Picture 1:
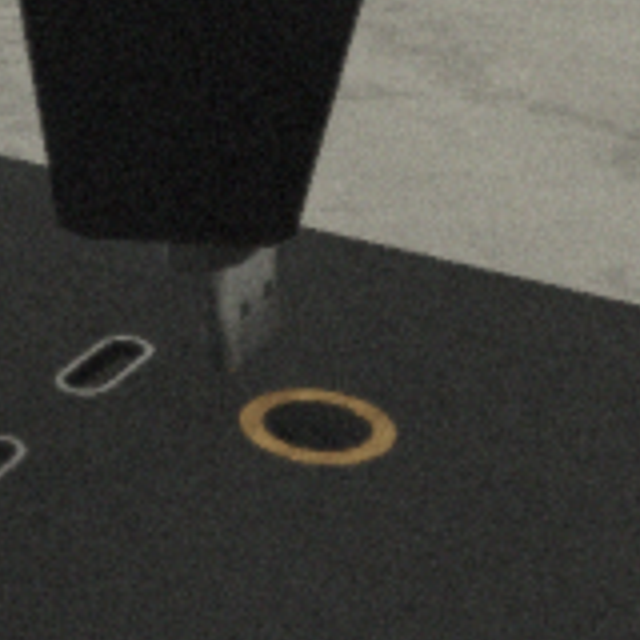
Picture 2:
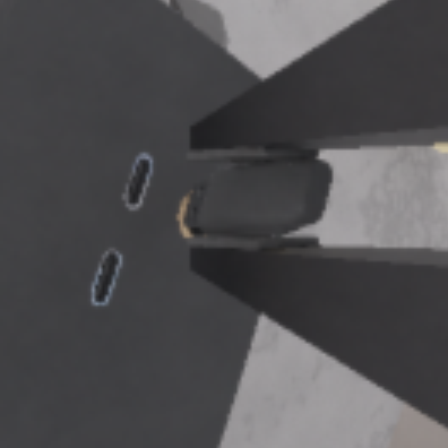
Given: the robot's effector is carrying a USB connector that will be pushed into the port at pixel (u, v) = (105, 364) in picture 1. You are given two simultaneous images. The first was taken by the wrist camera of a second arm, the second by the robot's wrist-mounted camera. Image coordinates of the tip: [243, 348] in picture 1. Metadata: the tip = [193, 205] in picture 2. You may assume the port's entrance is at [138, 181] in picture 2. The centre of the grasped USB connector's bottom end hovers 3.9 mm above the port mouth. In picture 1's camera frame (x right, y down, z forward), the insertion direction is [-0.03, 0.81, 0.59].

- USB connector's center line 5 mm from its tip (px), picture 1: [235, 273]
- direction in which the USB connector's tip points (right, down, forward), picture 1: [0.16, 0.85, 0.51]
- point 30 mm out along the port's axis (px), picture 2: [276, 177]
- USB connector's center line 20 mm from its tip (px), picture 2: [264, 197]
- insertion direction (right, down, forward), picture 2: [-0.61, 0.01, 0.79]
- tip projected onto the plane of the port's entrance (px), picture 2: [177, 205]
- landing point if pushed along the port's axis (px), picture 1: [236, 403]

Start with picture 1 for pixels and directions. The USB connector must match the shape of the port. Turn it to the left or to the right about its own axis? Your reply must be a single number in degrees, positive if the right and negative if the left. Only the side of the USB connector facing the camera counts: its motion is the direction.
0

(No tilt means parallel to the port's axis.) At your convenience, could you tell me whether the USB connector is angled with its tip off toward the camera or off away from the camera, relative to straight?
Toward

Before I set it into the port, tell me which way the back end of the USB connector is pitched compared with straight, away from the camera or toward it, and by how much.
Away from the camera by 4°

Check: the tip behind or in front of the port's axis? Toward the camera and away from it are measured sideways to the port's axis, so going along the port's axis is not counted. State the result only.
in front

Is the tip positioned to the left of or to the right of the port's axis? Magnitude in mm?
right, 8.9 mm

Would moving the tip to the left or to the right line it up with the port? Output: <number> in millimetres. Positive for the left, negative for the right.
8.9

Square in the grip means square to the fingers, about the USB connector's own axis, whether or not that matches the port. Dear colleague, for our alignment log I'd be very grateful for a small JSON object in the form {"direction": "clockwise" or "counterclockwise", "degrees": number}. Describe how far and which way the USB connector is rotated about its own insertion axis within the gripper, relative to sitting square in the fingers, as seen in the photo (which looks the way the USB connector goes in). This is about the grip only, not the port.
{"direction": "clockwise", "degrees": 23}

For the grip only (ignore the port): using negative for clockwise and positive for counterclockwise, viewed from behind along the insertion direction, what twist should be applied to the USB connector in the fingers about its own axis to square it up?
23°
